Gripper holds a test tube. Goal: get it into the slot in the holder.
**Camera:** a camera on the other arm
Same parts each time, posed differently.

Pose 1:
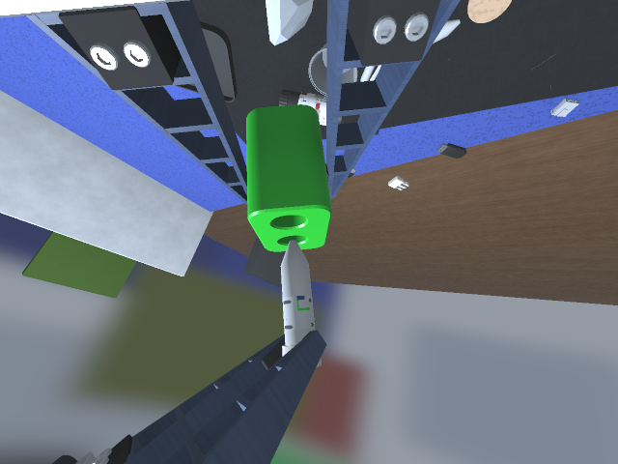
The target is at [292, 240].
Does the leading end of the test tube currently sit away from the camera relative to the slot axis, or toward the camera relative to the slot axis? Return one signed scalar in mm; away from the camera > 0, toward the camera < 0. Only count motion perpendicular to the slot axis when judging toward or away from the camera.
0
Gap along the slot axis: 0 mm

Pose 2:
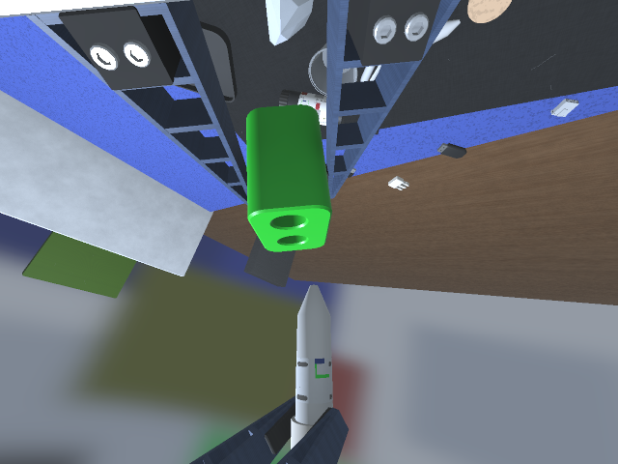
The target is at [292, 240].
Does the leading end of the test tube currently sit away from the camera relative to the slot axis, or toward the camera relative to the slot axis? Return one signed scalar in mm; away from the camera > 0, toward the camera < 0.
-10
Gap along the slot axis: 25 mm

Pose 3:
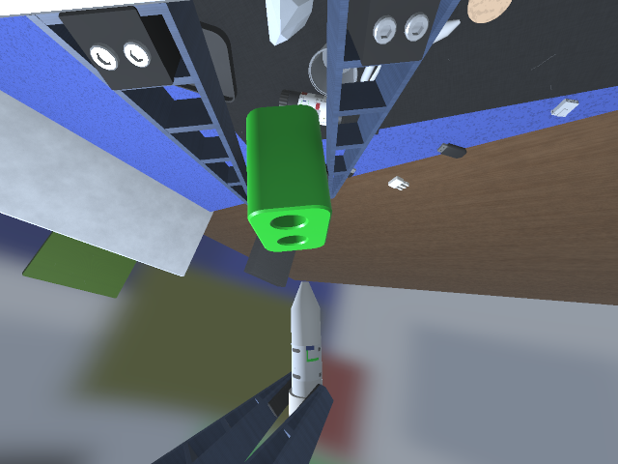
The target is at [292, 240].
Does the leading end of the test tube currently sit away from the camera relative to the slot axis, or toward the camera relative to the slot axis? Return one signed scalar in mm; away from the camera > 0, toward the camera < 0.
+3
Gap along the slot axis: 21 mm

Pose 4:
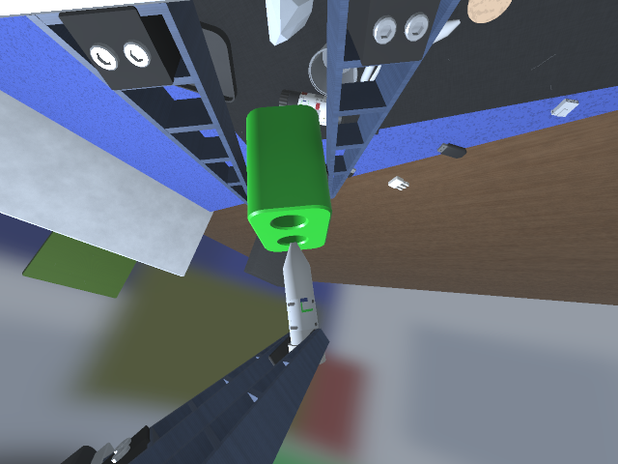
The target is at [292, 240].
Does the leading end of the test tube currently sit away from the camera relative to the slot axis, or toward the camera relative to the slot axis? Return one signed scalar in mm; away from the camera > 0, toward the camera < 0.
+3
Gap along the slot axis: 0 mm

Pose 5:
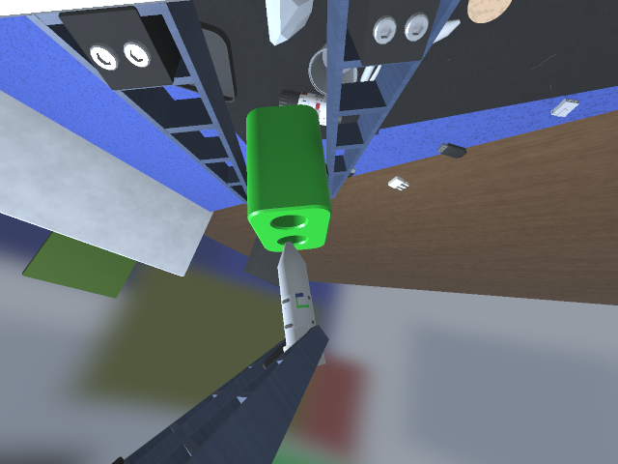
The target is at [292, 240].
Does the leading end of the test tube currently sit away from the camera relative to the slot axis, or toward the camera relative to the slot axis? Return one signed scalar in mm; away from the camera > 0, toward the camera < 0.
+2
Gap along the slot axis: 0 mm

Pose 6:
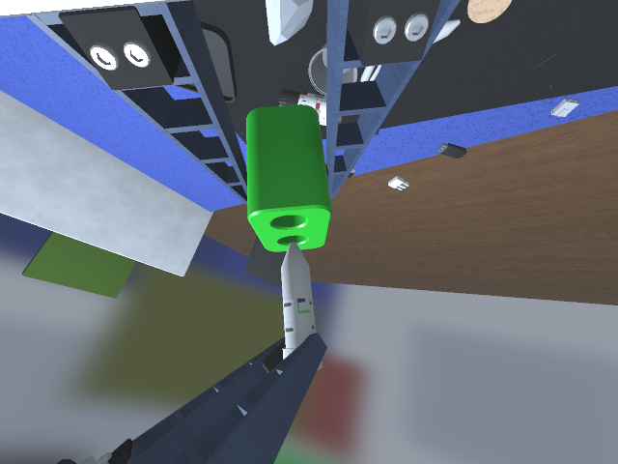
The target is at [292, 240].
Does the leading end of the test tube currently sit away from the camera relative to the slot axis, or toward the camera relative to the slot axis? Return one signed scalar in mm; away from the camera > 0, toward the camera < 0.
0
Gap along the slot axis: 1 mm

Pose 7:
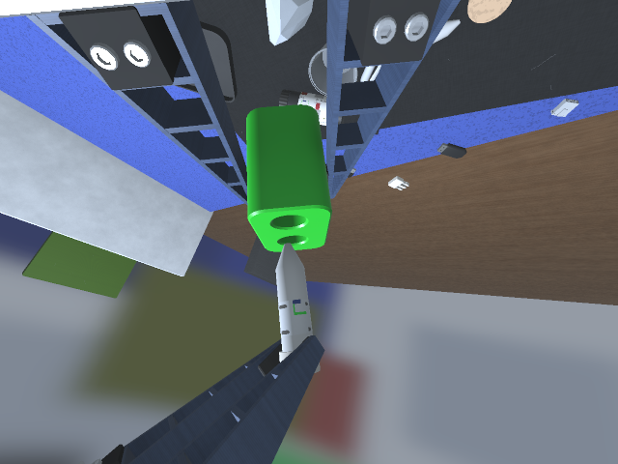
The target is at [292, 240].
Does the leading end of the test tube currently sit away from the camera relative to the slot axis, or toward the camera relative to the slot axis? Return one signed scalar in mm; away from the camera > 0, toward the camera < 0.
-1
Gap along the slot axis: 2 mm

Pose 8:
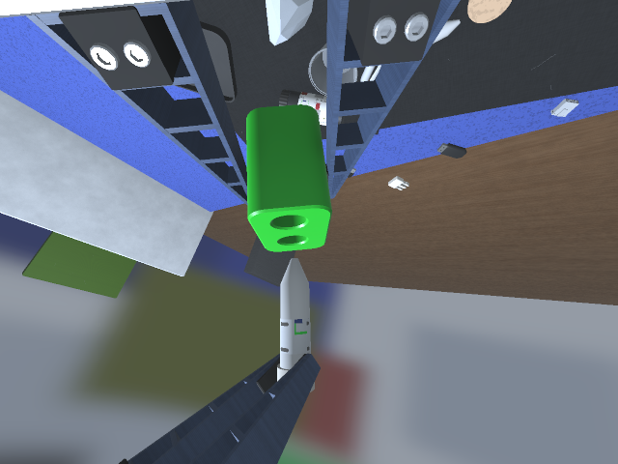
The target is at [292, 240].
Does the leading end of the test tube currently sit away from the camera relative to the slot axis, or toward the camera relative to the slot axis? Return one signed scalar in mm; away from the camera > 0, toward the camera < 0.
0
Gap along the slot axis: 9 mm
